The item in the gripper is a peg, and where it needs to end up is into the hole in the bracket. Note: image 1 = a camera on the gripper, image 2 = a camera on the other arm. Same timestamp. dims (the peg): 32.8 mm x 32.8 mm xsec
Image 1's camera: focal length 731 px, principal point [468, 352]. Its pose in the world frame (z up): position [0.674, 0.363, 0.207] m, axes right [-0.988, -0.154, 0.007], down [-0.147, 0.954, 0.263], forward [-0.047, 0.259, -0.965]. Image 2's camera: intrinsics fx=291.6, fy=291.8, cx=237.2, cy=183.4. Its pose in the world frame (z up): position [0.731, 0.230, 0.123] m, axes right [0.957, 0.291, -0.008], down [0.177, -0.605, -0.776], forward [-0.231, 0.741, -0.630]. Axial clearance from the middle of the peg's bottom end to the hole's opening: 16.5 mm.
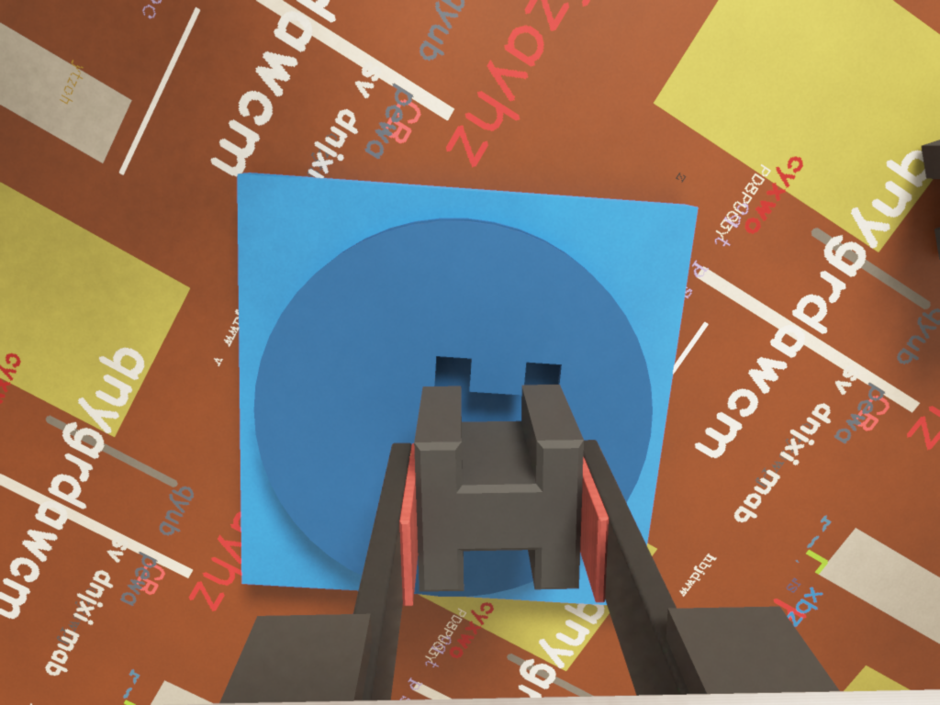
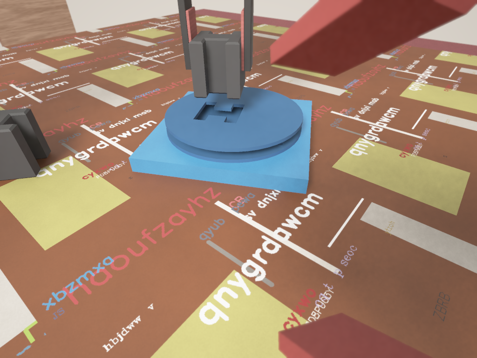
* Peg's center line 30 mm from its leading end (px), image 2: [218, 47]
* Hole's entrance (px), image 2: [220, 111]
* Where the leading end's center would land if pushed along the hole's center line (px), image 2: [222, 111]
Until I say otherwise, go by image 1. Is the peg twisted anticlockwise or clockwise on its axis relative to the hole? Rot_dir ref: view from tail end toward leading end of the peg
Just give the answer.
Anticlockwise
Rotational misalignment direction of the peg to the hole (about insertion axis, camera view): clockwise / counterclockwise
counterclockwise
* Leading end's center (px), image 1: [491, 447]
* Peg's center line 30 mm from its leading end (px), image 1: [497, 503]
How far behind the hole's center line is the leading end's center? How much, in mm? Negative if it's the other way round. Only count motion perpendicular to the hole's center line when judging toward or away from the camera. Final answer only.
+1
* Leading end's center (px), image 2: [221, 90]
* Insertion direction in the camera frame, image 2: [0.01, 0.78, 0.63]
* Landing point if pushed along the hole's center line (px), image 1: [489, 423]
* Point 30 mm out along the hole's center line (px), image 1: [499, 465]
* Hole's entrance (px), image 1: [494, 419]
